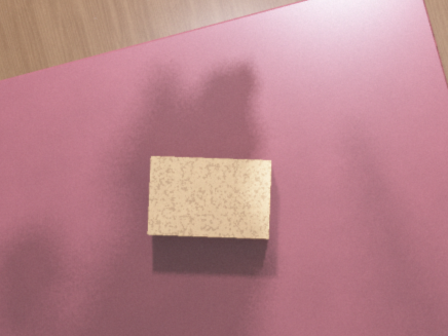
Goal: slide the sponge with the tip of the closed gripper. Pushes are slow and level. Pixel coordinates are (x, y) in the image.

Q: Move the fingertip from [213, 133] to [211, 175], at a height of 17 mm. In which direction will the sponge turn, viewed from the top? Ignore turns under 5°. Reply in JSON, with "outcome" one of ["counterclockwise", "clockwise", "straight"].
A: {"outcome": "straight"}
